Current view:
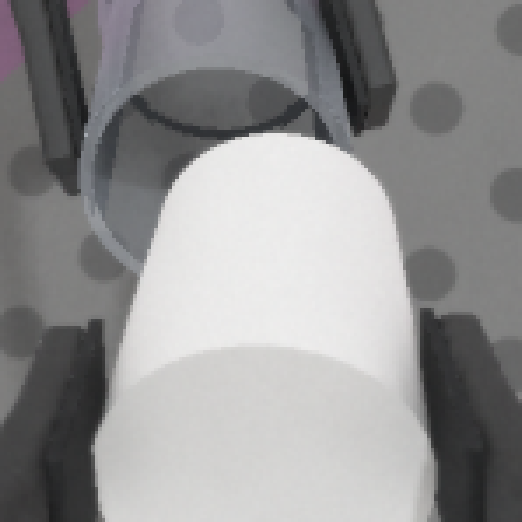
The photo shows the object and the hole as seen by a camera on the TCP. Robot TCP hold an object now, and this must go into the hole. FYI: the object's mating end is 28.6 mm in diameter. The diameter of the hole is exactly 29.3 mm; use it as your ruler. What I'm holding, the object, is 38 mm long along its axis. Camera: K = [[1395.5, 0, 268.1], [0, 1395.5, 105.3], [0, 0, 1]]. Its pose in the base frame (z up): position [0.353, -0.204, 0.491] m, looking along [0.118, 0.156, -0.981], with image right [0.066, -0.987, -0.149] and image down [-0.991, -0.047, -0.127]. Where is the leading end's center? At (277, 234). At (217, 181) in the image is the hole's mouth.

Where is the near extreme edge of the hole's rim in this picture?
(214, 67)
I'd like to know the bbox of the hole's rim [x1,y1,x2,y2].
[92, 68, 340, 285]
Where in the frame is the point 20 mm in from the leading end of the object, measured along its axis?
(270, 350)
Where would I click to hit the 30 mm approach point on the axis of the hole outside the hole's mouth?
(213, 328)
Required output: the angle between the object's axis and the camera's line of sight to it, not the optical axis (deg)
35
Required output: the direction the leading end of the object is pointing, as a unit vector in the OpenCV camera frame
[0.04, -0.49, 0.87]
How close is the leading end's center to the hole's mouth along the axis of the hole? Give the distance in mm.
11.2 mm
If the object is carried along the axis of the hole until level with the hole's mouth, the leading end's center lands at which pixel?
(274, 185)
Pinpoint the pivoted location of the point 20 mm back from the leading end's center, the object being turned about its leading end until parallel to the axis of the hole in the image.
(282, 340)
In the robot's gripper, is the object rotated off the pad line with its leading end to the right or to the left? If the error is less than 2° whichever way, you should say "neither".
right
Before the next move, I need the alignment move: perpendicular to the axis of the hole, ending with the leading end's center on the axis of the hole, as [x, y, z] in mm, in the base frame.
[0.0, 6.7, 1.5]
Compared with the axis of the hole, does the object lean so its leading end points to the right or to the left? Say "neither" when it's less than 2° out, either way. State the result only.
right
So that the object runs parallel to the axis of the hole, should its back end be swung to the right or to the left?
right
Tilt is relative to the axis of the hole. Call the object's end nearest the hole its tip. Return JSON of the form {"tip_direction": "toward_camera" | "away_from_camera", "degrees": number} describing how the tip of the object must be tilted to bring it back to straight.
{"tip_direction": "away_from_camera", "degrees": 3}
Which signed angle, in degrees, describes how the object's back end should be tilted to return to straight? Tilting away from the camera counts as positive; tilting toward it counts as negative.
-3°
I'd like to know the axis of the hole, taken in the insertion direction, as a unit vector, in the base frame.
[0.54, 0.18, -0.82]
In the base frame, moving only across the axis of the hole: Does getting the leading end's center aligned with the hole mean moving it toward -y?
no
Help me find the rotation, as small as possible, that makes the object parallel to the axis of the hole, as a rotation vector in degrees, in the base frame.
[3, 3, 2]
